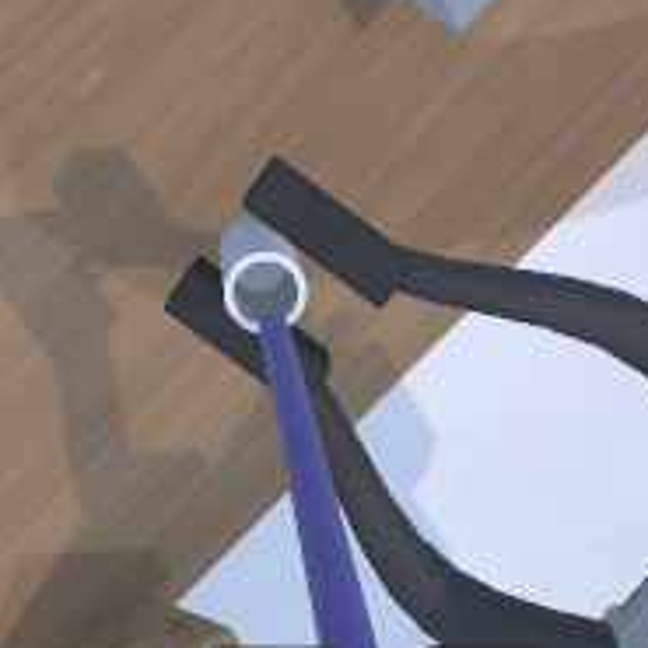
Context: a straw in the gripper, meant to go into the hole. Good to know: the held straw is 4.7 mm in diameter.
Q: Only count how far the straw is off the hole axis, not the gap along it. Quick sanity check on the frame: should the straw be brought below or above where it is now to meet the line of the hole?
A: Above
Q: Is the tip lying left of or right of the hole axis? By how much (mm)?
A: Right, 1.3 mm
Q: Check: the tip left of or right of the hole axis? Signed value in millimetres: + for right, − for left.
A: 1.3
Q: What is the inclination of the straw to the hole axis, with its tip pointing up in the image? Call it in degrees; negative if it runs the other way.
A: 0
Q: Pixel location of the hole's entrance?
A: (265, 292)
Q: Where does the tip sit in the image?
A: (273, 327)
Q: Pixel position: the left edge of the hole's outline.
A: (232, 292)
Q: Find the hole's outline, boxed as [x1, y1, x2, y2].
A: [232, 260, 298, 324]
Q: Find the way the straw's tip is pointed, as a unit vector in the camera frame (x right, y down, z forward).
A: [0.07, -0.24, 0.97]
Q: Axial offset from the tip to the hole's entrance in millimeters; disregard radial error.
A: Hard to tell when looking along the axis: about 0 to 20 mm. A side view would settle it.
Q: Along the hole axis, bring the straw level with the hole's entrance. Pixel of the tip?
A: (272, 322)
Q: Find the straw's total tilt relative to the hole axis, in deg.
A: 0°
